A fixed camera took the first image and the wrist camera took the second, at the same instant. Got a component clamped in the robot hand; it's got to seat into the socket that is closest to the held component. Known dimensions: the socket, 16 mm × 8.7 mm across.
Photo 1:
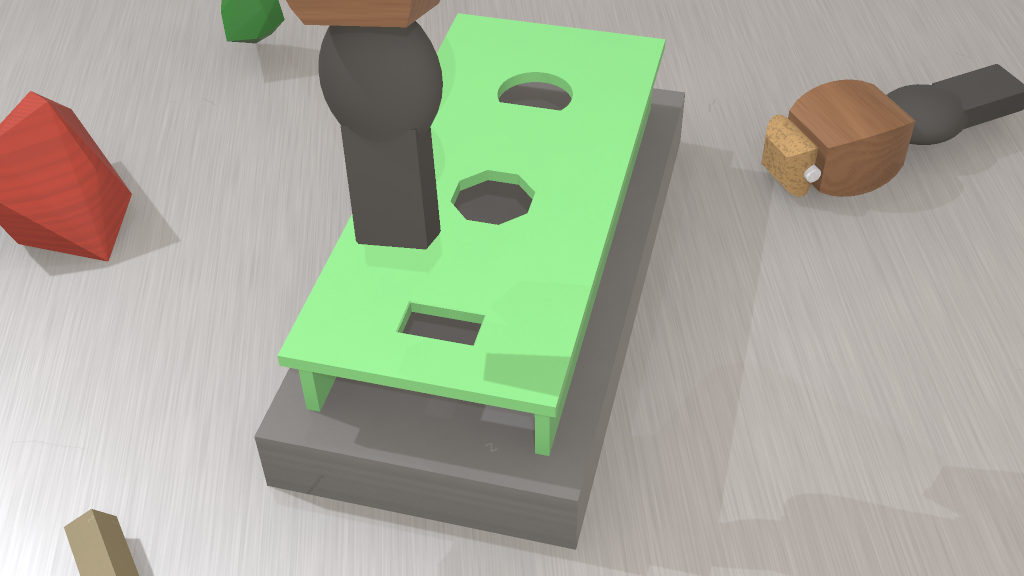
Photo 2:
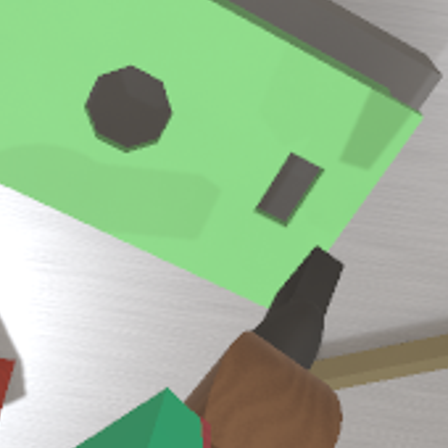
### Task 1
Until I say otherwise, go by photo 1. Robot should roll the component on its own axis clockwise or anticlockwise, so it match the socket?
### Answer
anticlockwise
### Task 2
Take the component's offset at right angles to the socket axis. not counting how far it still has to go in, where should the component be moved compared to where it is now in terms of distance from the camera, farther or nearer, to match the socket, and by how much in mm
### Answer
farther, 3.5 mm
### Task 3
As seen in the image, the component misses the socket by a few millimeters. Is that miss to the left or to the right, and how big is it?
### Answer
To the left, 6.7 mm
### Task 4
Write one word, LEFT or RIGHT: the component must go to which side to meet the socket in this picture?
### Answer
RIGHT
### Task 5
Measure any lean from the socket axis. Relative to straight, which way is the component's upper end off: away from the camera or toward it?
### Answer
Its upper end is off away from the camera.
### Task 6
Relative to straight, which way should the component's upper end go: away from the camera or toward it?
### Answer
Its upper end should go toward the camera.
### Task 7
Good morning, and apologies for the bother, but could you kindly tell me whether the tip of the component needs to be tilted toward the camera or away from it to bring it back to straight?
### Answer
Away
